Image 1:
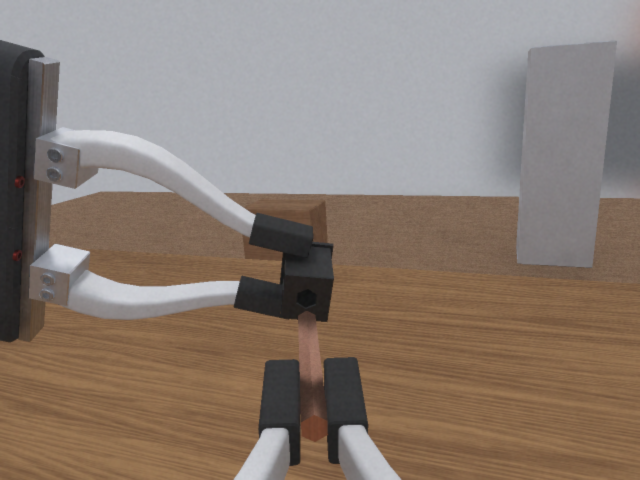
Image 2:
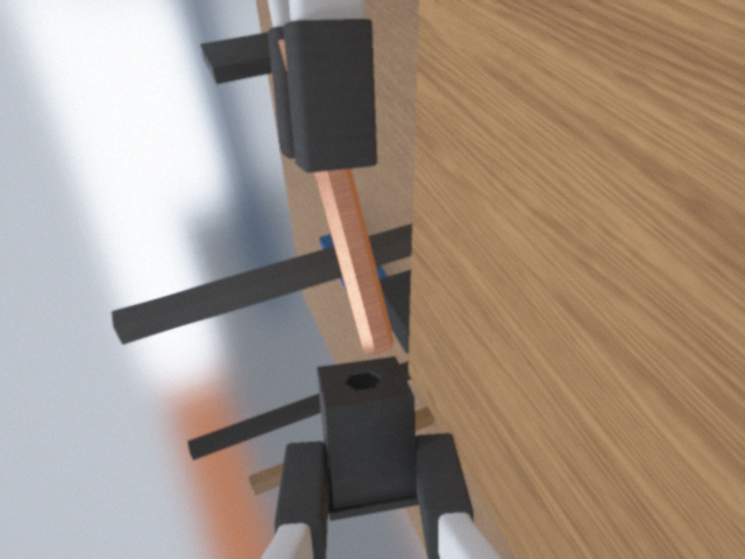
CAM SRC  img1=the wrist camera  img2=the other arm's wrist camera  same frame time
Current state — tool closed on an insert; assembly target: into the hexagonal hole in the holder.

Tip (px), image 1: (306, 320)
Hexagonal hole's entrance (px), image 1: (306, 299)
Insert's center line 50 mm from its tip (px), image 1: (311, 382)
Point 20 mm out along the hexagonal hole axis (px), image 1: (307, 325)
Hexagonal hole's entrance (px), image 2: (363, 380)
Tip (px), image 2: (379, 346)
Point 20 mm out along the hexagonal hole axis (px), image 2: (358, 309)
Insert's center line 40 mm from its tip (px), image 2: (339, 195)
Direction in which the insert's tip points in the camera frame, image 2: [0.23, 0.89, 0.39]
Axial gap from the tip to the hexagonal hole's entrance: 8.9 mm
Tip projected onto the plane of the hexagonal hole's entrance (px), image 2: (380, 376)
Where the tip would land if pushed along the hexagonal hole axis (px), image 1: (306, 308)
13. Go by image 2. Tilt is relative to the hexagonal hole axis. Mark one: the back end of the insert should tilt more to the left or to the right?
right
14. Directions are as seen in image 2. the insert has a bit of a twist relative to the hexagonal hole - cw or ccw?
ccw
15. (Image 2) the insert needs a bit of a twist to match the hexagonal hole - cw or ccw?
cw
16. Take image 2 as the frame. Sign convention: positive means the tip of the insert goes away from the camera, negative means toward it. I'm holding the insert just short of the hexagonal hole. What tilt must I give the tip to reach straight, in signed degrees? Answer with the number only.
-2
